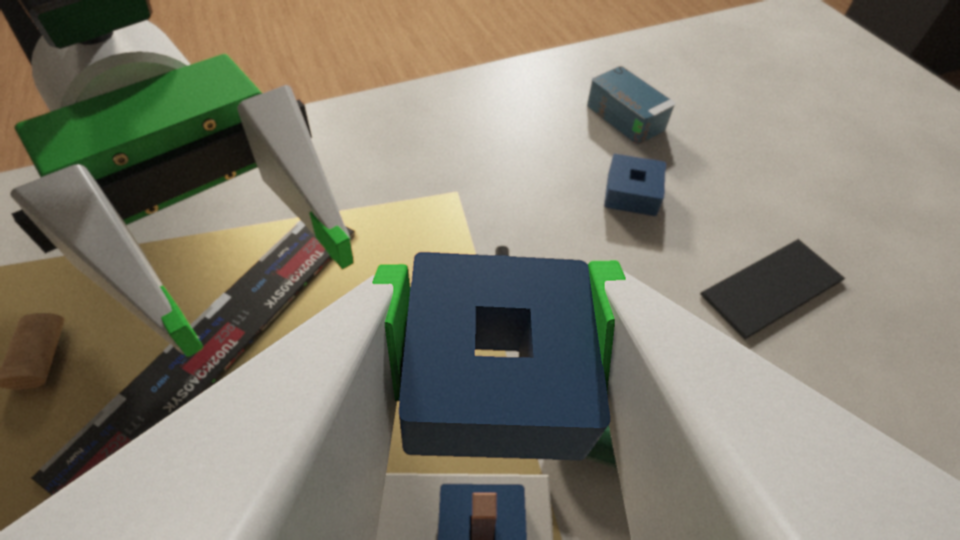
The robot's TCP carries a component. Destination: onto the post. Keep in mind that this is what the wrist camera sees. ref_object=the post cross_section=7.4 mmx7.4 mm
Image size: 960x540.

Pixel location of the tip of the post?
(484, 505)

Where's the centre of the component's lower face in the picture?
(494, 373)

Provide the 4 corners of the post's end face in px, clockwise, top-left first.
(474, 494), (494, 494), (494, 516), (474, 515)

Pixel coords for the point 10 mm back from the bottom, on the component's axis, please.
(500, 347)

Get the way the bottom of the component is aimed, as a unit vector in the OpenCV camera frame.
[-0.08, 0.60, 0.80]

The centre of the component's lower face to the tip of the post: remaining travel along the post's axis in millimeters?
Hard to tell when looking along the axis: about 76 to 95 mm. A look from the side would help.

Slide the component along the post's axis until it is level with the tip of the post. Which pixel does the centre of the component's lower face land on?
(484, 493)

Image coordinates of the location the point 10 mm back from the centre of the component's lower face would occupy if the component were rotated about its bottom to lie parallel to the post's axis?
(496, 347)

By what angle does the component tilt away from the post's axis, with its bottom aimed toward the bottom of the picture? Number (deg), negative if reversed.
0.2

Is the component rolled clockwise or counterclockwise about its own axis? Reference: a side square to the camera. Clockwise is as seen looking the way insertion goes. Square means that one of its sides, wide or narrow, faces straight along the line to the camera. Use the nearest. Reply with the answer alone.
counterclockwise

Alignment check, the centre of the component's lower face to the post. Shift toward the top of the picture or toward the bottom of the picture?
down

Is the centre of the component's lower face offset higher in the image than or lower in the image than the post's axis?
higher
